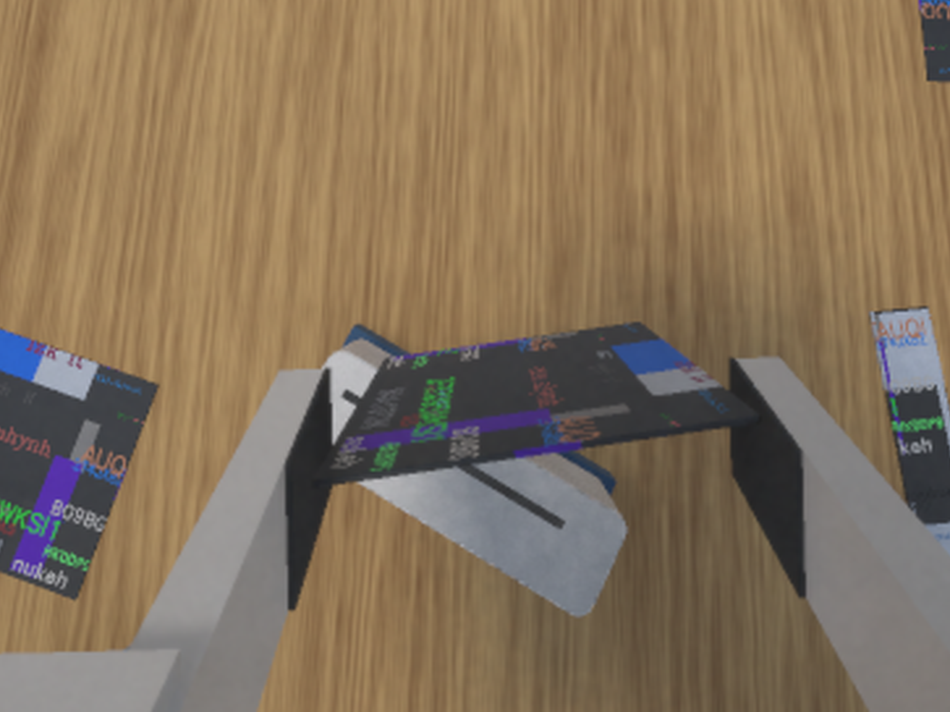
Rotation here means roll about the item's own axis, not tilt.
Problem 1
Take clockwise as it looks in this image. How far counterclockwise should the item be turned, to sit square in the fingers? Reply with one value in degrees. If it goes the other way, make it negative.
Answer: -6
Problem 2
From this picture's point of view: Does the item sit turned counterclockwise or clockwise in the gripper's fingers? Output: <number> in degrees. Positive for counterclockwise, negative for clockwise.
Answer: 6
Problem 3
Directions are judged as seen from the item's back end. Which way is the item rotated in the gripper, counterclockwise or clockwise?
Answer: Counterclockwise
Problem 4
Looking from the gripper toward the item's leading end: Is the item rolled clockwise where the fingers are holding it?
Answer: No
